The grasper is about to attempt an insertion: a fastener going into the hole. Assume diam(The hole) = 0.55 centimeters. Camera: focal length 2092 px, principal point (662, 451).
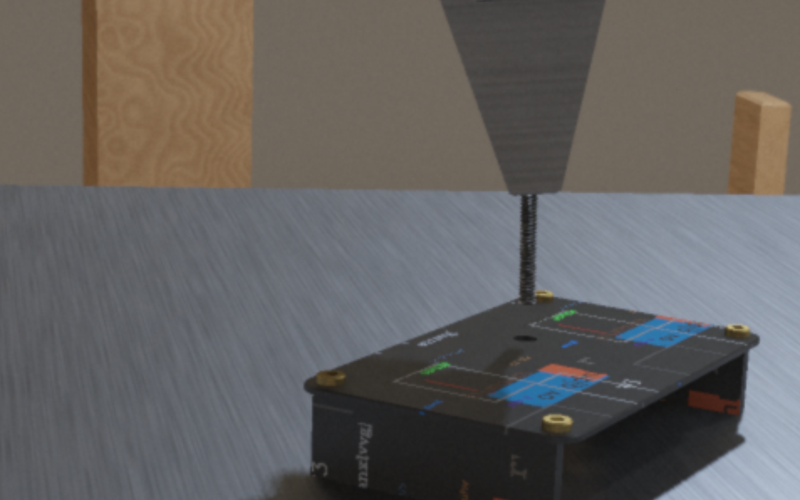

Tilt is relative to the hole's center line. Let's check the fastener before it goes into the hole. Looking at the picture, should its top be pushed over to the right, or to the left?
Right

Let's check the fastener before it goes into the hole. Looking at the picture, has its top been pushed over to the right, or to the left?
Left

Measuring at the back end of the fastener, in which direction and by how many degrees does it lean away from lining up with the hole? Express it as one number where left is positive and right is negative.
+2.0°
